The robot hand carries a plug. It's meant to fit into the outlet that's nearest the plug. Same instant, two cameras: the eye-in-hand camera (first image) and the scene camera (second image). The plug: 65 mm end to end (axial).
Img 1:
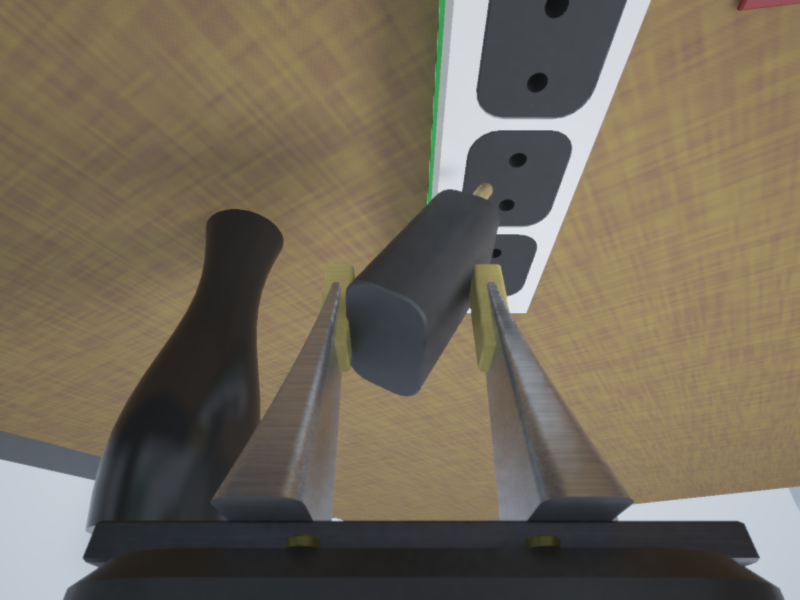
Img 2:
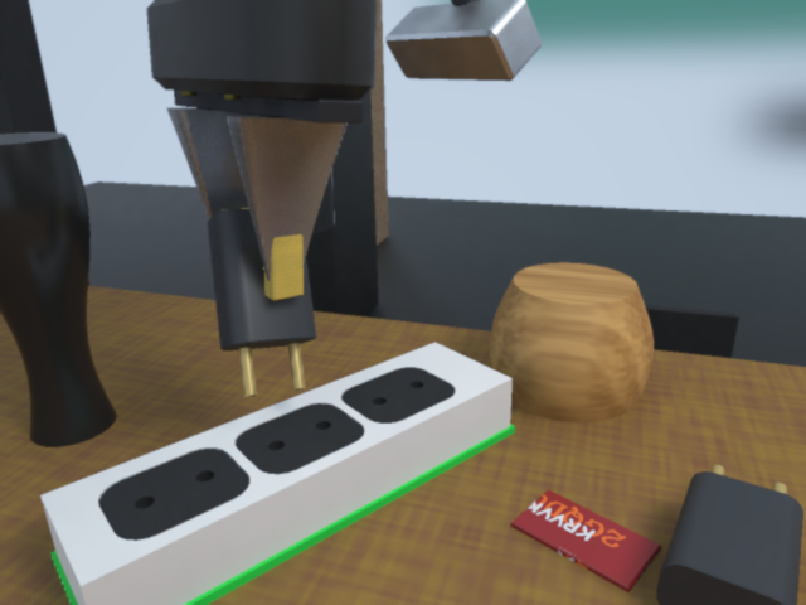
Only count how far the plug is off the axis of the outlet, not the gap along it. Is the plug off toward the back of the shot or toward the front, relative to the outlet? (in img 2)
Toward the back

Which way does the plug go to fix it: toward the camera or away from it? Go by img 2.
Toward the camera, 9.1 mm.

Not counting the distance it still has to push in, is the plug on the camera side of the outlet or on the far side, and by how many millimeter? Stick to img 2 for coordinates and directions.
On the far side, 9.1 mm.

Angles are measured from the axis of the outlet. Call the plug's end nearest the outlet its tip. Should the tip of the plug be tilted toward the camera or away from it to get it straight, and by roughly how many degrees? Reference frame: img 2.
Away from the camera, 31°

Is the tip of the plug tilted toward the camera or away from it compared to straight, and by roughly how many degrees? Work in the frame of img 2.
Toward the camera, 31°

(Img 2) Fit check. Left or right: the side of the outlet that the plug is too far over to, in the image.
Left

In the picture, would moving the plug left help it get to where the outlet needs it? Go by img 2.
No

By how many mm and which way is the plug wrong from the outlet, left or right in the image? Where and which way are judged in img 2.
7.0 mm left
